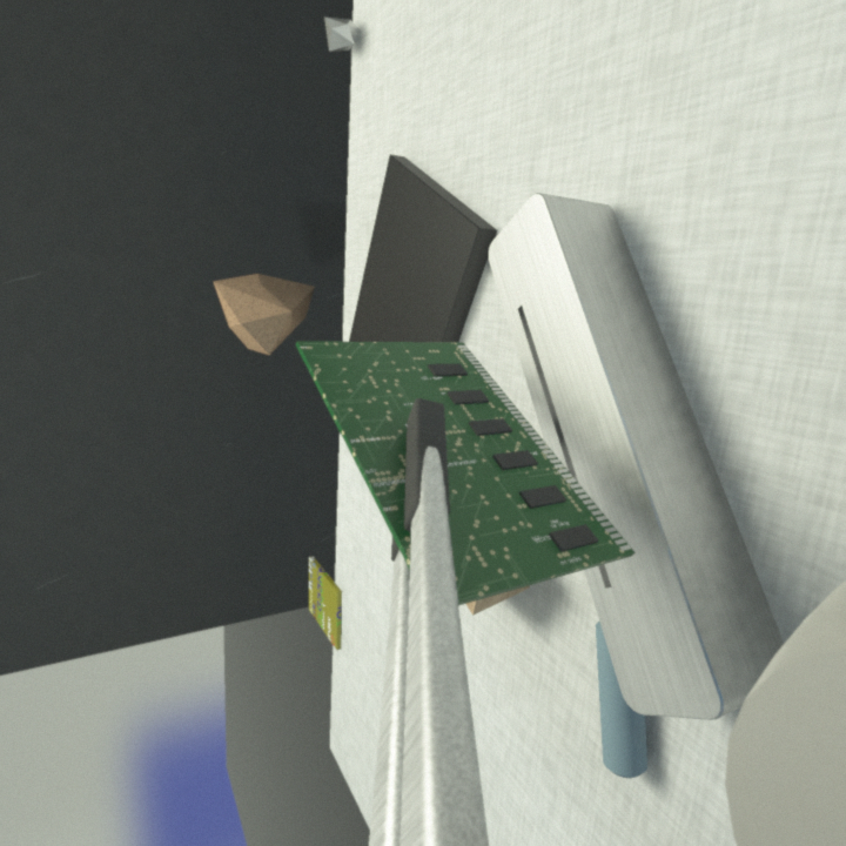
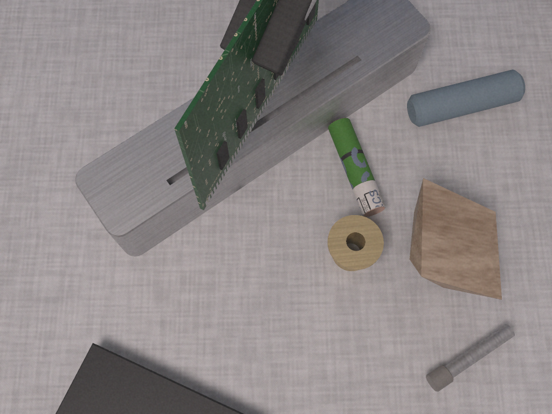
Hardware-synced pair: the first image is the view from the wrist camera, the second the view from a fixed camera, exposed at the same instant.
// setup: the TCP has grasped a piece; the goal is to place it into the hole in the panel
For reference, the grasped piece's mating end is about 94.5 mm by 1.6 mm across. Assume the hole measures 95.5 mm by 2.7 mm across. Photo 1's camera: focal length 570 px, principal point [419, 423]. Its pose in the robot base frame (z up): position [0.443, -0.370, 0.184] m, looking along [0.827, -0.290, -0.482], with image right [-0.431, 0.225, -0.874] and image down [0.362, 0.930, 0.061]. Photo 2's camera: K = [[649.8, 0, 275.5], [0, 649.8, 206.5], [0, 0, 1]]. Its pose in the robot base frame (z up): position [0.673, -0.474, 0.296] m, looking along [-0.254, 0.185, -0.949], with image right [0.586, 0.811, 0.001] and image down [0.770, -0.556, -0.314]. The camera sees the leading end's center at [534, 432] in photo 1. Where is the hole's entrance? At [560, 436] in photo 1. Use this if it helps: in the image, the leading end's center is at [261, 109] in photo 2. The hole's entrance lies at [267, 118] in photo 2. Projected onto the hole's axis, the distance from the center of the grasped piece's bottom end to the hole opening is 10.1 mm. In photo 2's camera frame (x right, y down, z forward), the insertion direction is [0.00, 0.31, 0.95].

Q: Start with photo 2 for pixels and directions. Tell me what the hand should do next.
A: Tilt the piece's back end 3° towards the camera, pivoting on its leading end. Roll it 27° clockwise, as seen from its back end. Shift the piece 1.9 mm right and 0.9 mm away from the camera. Then push it straight in.
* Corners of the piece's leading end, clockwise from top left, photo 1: [467, 346], [629, 545], [626, 548], [465, 350]
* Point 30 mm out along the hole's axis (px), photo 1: [484, 444]
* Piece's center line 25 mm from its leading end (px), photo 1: [470, 438]
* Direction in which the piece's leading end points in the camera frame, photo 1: [0.85, -0.07, 0.52]
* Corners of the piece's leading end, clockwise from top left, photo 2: [310, 23], [314, 24], [207, 205], [203, 203]
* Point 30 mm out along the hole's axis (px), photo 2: [266, 81]
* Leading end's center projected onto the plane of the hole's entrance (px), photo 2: [262, 120]
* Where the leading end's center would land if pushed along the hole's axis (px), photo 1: [559, 430]
